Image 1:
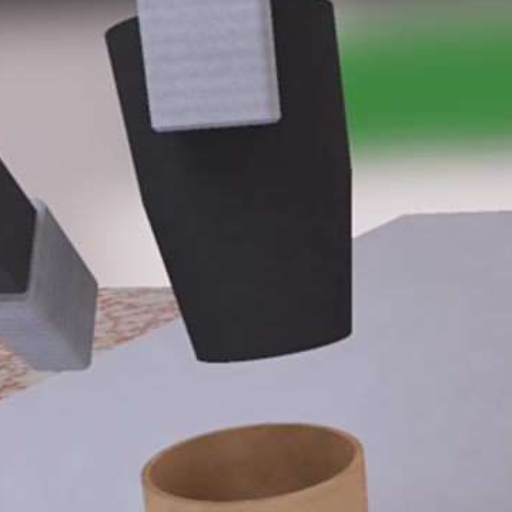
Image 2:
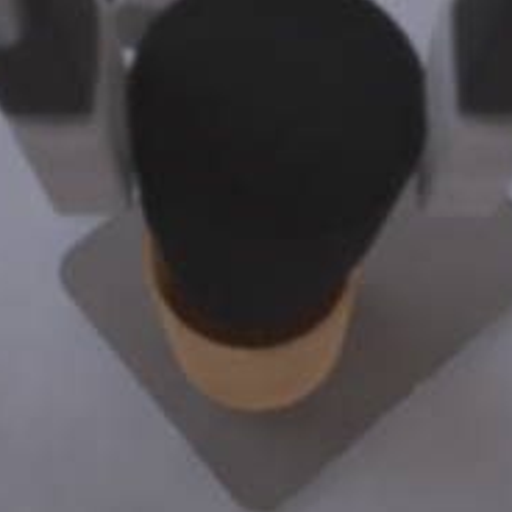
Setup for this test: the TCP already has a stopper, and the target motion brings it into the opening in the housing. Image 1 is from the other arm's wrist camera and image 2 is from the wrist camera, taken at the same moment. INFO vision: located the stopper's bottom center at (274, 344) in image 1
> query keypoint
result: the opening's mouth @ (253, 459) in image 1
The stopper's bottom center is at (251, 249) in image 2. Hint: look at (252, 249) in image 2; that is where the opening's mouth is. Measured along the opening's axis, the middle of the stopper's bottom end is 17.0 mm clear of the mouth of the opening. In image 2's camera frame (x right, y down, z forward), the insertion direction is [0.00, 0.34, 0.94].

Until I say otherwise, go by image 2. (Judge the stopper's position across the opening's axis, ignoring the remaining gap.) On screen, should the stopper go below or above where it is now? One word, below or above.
above

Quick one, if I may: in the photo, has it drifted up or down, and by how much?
Down, 5 mm

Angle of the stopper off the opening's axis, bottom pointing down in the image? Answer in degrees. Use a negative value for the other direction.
+5

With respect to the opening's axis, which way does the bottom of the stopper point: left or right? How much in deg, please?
left, 5°

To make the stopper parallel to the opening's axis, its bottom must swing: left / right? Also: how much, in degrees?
right, 5°

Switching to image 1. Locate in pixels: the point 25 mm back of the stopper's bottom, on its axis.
(244, 168)

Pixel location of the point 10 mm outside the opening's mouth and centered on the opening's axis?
(246, 394)

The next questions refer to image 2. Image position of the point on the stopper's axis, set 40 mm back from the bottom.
(276, 117)

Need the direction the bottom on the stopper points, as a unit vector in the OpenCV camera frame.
[-0.08, 0.41, 0.91]

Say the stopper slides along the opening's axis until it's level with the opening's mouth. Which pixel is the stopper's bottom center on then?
(253, 280)

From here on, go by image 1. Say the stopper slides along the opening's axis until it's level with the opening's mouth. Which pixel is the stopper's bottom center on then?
(285, 456)

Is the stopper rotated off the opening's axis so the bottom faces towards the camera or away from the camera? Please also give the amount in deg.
towards, 5°

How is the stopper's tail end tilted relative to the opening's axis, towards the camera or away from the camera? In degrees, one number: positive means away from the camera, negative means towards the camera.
+5
